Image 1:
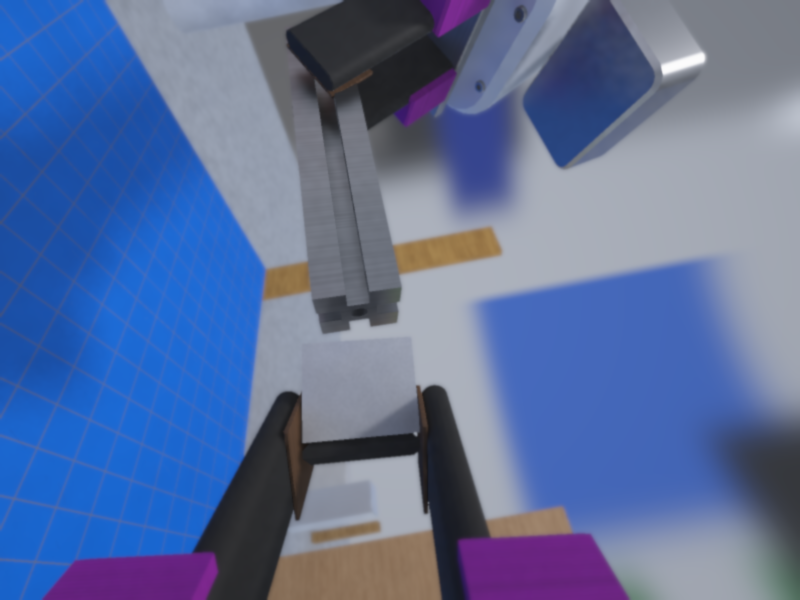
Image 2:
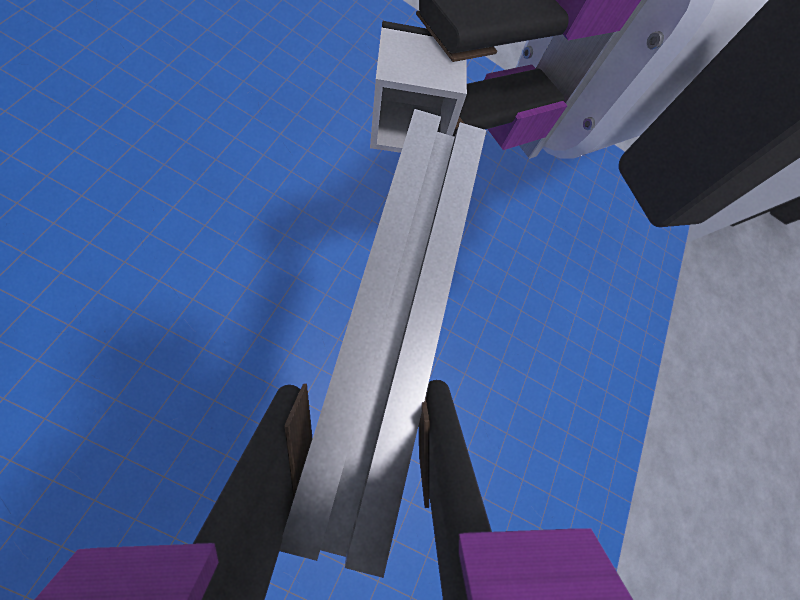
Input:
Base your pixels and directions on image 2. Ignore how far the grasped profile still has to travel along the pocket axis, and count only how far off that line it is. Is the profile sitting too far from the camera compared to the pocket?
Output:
Yes

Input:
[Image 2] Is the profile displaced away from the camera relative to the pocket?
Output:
Yes

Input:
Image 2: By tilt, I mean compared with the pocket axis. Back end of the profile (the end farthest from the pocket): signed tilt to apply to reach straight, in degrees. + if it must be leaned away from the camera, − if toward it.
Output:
-4°

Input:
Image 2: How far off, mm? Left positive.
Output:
-9 mm

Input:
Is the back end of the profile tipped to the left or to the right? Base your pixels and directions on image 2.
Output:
left

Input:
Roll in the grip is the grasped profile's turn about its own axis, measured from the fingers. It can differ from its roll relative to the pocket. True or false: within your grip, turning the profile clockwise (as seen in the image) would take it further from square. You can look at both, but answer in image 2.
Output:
True
